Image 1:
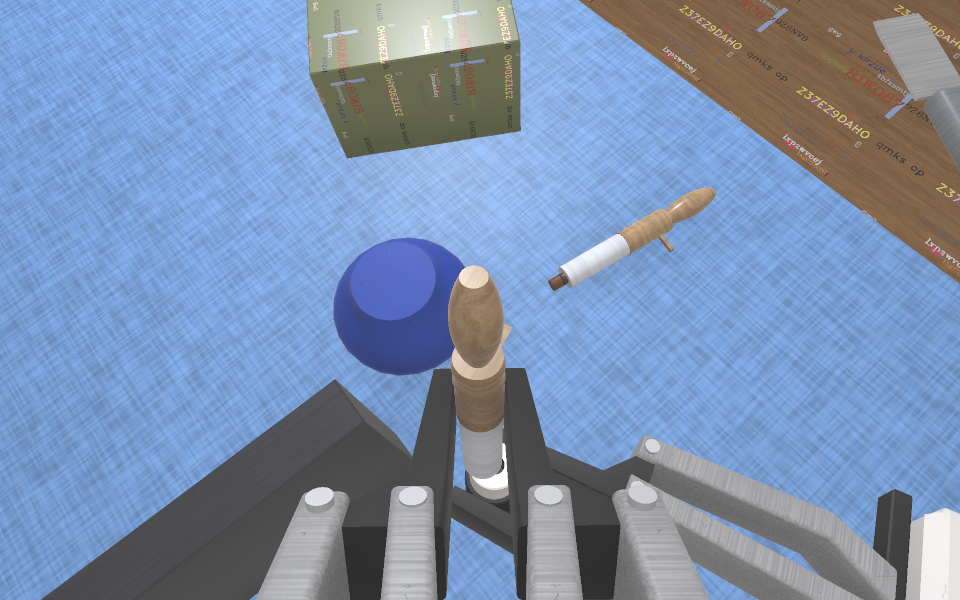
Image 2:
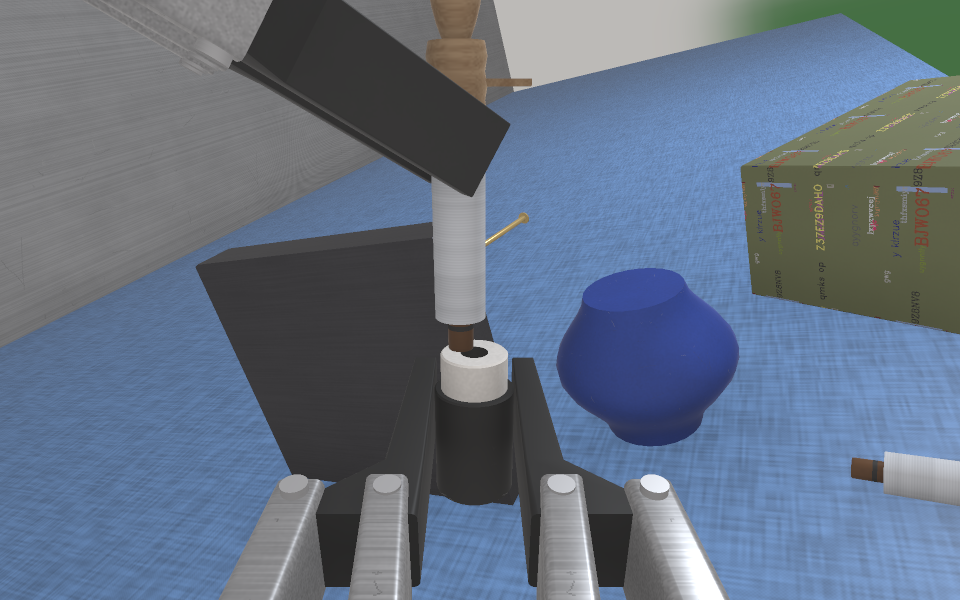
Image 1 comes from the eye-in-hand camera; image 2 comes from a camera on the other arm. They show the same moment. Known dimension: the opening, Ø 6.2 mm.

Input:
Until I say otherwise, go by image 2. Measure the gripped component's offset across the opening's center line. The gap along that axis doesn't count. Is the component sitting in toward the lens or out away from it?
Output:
out

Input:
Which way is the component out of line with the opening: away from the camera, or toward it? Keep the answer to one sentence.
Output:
It is out of line away from the camera.

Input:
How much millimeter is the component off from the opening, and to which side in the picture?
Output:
3.0 mm to the left

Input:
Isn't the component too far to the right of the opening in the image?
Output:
No
